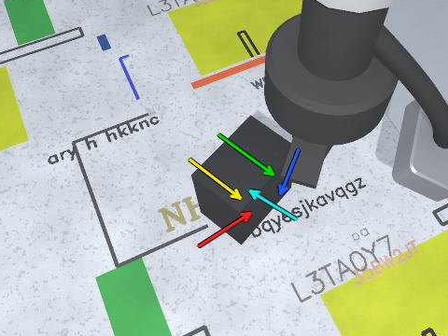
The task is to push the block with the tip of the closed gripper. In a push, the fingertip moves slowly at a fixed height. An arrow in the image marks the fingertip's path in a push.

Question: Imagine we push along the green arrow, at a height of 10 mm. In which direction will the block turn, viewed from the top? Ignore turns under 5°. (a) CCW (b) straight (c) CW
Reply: c
